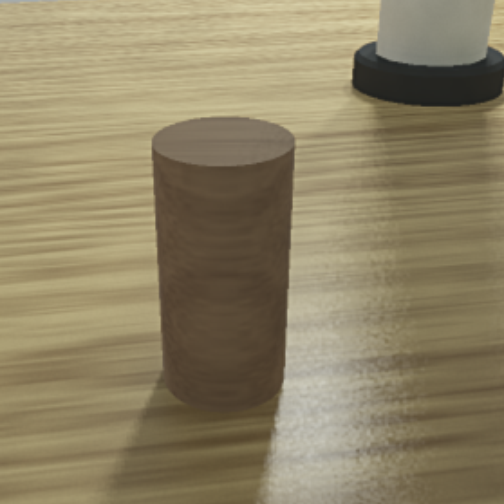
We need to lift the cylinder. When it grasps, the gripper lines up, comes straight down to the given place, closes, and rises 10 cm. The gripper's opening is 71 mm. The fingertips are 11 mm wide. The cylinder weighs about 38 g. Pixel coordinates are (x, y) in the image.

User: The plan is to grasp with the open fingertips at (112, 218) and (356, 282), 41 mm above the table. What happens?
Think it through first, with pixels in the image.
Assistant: Way in: clear.
The fingers overlap it by 29 mm from their tips.
Width at the pads: 33 mm
Once gripped, the pads press on it head-on.
Weight: about 38 g
Center of mass: (223, 265), 1 mm horizontally from the middle of where it's gripped
The pads can hold that.
Answer: It's held firmly, and lifts cleanly.
